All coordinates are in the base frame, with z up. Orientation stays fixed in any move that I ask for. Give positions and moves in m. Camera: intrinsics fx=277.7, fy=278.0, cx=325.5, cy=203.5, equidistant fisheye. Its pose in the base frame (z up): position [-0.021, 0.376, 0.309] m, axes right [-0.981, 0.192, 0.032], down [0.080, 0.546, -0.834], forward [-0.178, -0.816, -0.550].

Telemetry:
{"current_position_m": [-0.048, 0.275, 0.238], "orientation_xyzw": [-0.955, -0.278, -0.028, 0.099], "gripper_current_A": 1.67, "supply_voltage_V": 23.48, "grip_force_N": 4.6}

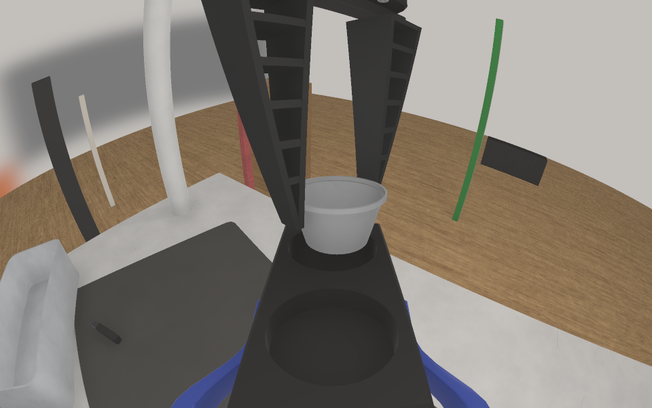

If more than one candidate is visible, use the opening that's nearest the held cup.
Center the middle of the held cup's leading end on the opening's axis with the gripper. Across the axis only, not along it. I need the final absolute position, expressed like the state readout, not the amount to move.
[-0.046, 0.277, 0.238]
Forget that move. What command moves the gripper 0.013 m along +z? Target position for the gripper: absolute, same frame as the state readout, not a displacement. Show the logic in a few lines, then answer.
Now at [-0.048, 0.275, 0.238]
Move by [0.000, 0.000, 0.013]
x: -0.048 + 0.000 = -0.048
y: 0.275 + 0.000 = 0.275
z: 0.238 + 0.013 = 0.251
=> [-0.048, 0.275, 0.251]
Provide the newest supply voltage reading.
23.48 V
